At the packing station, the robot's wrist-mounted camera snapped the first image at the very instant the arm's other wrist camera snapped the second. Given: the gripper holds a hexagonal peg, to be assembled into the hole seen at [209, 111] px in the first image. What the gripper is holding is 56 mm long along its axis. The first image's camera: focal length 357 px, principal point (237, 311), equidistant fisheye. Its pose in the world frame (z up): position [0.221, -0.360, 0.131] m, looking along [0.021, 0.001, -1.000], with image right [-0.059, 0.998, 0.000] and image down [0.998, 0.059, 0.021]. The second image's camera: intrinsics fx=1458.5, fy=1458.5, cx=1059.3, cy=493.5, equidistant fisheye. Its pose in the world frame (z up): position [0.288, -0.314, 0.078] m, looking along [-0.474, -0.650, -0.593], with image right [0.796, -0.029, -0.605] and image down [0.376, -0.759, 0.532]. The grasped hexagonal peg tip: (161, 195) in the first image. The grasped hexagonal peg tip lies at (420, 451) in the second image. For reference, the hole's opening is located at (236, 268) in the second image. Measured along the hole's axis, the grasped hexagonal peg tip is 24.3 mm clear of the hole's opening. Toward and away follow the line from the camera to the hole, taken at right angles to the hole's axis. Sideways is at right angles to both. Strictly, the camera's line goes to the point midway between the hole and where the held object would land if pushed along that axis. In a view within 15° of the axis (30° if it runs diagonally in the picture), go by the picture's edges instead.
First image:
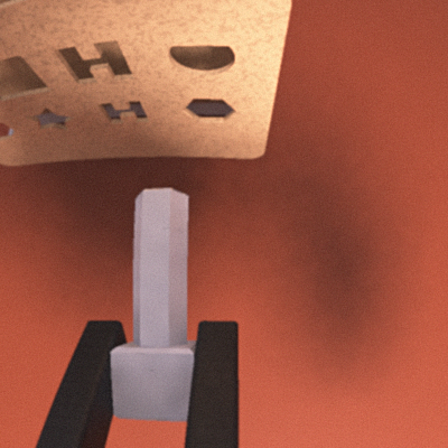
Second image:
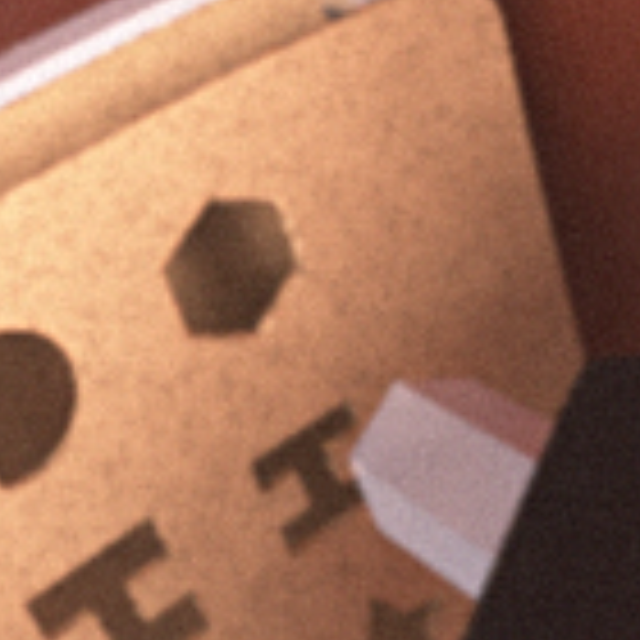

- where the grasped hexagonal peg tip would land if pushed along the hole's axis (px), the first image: (171, 114)
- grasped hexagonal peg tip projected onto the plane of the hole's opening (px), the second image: (290, 356)

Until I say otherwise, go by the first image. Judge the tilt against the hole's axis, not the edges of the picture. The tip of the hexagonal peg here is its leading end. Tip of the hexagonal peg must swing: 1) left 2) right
2

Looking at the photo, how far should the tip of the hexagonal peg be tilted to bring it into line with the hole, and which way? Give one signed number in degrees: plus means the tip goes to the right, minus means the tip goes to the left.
3°
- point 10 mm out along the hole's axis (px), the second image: (283, 300)
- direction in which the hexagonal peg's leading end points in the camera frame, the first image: [0.00, -1.00, -0.02]
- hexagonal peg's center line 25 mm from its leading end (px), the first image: (159, 291)

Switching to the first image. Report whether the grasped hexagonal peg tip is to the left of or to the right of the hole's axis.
left

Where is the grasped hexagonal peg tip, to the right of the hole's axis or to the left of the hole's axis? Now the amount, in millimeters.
10.2 mm left
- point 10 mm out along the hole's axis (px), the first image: (206, 143)

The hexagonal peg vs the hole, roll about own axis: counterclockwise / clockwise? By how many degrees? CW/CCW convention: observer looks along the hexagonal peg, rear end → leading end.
0 degrees

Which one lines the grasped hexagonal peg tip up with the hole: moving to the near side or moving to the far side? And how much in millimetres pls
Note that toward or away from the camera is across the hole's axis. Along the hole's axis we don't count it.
3.7 mm to the near side

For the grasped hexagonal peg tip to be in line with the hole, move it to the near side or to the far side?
near side
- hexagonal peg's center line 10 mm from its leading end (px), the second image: (485, 492)

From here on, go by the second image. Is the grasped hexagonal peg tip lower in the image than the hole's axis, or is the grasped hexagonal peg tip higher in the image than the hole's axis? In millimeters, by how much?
3.6 mm lower

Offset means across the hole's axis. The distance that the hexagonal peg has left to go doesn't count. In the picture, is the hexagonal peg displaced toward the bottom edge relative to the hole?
Yes
